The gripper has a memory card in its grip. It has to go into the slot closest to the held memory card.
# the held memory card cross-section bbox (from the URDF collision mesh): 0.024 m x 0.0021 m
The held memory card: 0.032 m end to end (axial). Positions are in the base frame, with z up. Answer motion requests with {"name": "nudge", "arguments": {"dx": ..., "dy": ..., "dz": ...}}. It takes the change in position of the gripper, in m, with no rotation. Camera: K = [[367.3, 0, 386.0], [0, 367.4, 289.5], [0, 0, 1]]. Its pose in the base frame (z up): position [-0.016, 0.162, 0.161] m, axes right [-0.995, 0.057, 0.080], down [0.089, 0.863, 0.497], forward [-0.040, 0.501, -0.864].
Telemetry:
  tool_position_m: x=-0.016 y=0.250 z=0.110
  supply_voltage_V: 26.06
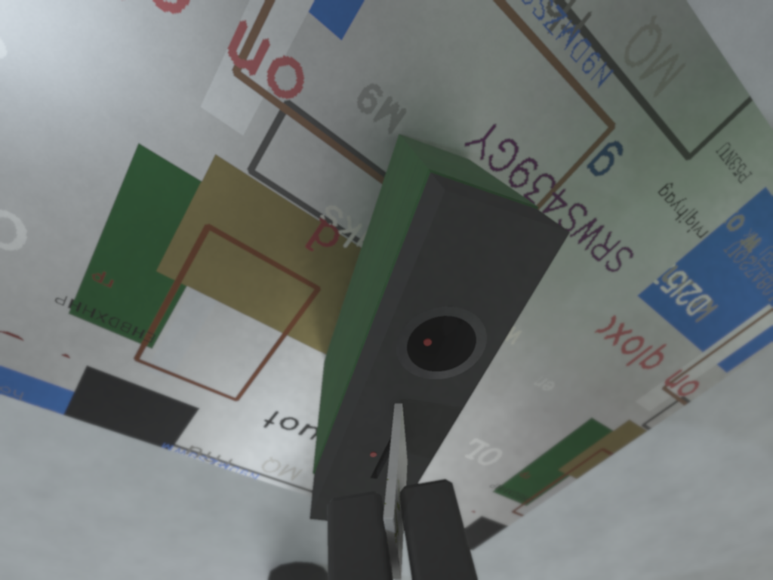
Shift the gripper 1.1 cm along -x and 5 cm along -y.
{"name": "nudge", "arguments": {"dx": -0.011, "dy": -0.050, "dz": 0.000}}

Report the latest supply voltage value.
26.06 V

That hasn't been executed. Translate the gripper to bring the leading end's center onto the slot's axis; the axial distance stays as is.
{"name": "nudge", "arguments": {"dx": 0.005, "dy": 0.013, "dz": 0.000}}
